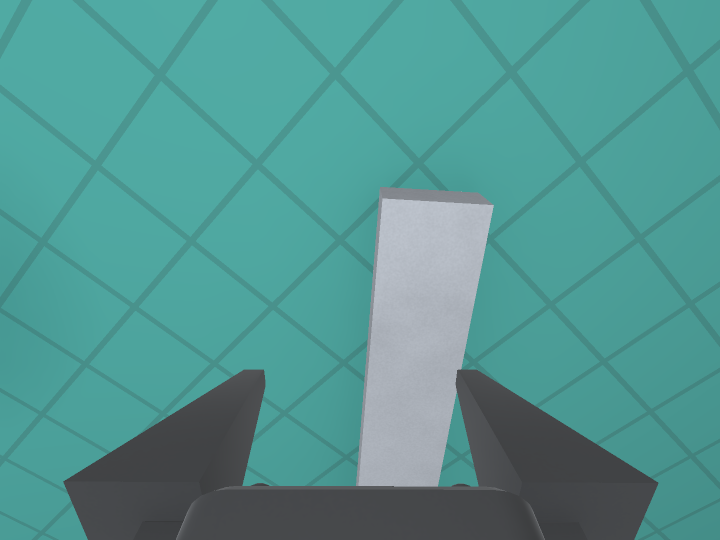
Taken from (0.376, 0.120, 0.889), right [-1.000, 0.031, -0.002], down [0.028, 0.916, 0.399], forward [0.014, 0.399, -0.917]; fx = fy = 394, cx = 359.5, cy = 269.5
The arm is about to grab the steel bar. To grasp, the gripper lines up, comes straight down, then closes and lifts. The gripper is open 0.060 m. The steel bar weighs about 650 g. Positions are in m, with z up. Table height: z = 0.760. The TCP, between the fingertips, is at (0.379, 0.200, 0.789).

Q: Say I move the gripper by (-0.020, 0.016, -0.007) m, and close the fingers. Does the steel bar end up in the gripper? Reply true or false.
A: false

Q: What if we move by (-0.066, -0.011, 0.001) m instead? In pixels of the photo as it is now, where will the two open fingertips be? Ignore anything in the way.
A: (479, 344) and (680, 344)

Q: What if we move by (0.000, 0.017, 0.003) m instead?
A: (269, 424) and (455, 424)

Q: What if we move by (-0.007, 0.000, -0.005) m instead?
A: (289, 367) and (474, 368)

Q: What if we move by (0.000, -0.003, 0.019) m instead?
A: (247, 414) and (473, 414)

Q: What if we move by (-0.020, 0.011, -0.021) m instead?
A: (335, 364) and (496, 364)
